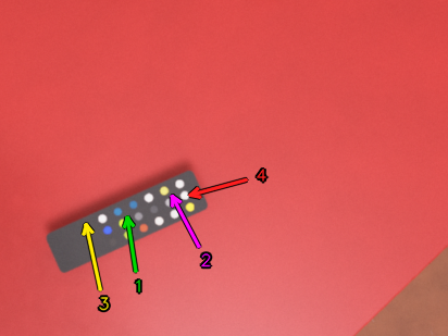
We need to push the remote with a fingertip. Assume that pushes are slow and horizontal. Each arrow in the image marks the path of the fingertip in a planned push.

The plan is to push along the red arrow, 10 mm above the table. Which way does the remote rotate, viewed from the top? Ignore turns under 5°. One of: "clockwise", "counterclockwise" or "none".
none
